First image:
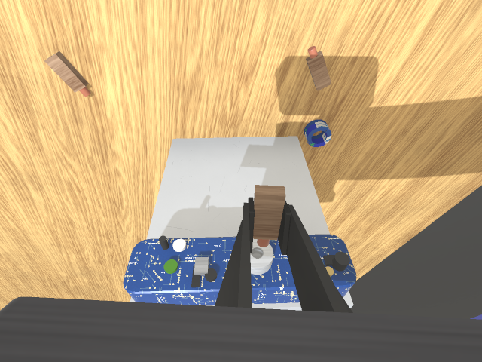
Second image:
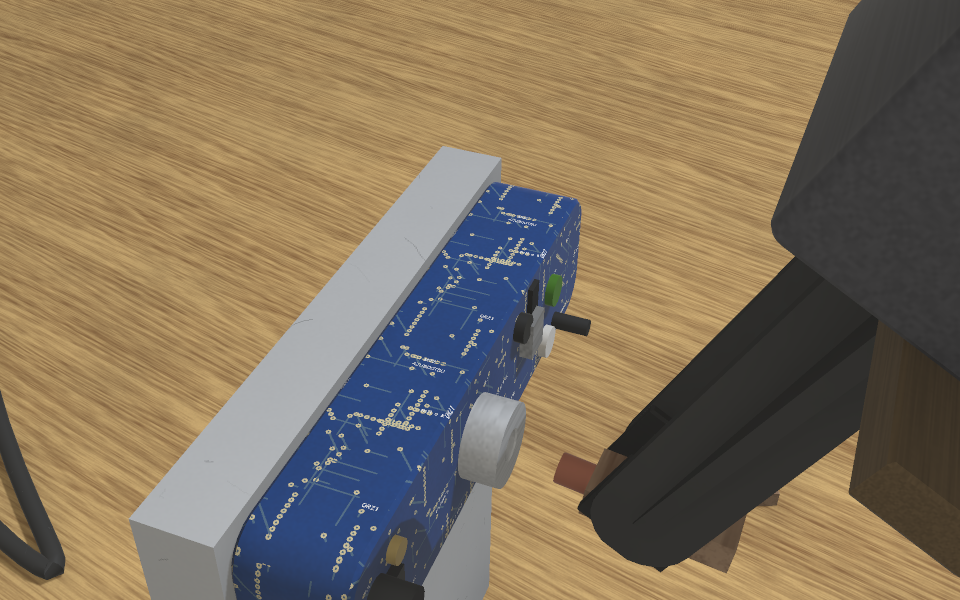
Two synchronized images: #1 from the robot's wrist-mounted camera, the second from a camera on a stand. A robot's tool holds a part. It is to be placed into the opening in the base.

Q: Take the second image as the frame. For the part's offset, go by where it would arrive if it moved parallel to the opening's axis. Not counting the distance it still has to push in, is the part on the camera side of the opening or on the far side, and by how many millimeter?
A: On the camera side, 1.7 mm.
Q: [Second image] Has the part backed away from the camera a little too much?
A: No
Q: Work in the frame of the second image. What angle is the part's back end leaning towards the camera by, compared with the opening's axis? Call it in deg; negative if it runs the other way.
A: -3
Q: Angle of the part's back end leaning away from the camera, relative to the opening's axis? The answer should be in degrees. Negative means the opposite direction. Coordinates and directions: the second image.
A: 3
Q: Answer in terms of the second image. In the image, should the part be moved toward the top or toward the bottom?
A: Top
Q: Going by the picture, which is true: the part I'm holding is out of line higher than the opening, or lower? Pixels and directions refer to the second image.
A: lower
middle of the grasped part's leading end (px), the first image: [262, 242]
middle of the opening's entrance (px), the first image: [257, 252]
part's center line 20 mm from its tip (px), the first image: [266, 213]
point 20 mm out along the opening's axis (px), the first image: [259, 230]
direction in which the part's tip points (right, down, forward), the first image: [-0.03, 0.78, 0.63]
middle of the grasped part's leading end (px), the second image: [558, 467]
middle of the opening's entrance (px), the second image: [511, 445]
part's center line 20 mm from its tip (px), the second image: [664, 509]
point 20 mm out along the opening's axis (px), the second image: [615, 475]
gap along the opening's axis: 10.0 mm
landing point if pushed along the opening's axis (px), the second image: [507, 452]
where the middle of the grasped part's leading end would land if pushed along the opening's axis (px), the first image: [261, 252]
